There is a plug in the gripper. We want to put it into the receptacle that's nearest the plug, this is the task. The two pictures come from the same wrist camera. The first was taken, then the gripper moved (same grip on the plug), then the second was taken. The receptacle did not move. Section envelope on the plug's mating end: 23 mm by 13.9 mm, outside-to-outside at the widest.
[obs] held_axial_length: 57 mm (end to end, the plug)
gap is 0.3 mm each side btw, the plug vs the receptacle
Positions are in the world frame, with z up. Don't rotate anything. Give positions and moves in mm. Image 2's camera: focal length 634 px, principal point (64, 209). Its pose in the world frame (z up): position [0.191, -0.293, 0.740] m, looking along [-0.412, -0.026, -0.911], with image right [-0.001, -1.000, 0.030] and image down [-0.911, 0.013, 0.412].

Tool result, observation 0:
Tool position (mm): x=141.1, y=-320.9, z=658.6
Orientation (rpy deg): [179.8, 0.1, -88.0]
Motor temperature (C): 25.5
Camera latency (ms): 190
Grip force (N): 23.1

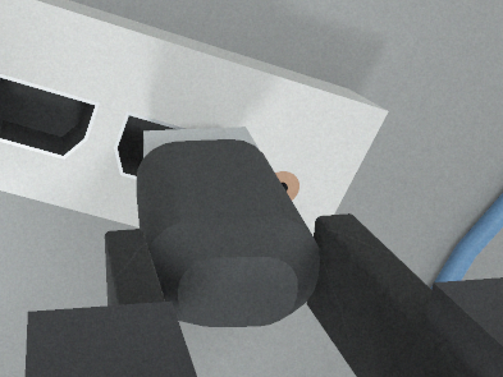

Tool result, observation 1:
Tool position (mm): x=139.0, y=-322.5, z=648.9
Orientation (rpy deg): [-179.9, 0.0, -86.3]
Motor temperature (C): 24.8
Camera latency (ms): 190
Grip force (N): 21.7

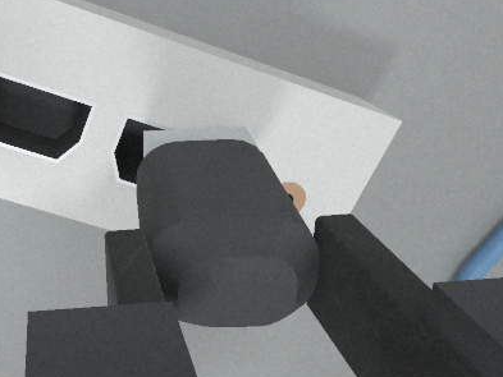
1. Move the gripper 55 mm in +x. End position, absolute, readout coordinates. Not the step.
x=194.0, y=-322.5, z=648.9

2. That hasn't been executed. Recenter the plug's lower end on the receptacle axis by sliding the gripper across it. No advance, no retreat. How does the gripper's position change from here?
x=-1.5, y=6.7, z=0.0
